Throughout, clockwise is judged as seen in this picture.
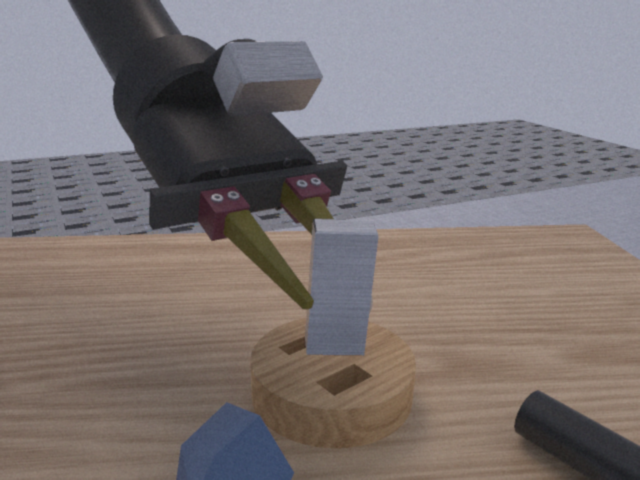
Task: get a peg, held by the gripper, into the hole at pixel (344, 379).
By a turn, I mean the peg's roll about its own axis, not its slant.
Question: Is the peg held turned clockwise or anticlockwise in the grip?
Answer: clockwise
